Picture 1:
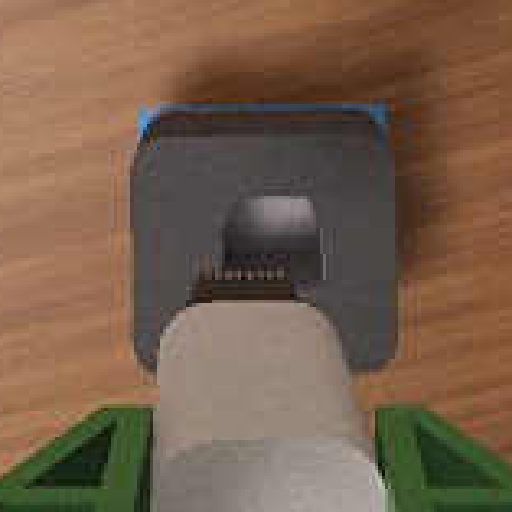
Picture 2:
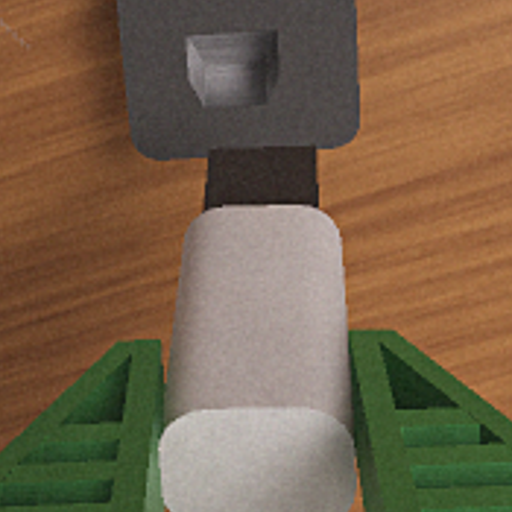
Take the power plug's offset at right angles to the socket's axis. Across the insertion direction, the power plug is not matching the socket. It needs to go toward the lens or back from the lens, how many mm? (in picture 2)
Toward the lens, 1.1 mm.
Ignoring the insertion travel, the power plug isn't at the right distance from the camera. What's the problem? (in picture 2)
It's too far from the camera.
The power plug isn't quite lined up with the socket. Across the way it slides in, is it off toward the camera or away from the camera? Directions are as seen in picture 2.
away
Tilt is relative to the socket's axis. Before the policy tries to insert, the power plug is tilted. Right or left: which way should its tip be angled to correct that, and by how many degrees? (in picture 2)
Left, 3 degrees
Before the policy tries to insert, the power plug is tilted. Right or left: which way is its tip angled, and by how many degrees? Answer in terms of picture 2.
Right, 3 degrees
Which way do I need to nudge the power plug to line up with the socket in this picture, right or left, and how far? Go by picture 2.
Left, 3.3 mm
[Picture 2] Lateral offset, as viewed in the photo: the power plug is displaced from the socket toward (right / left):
Right
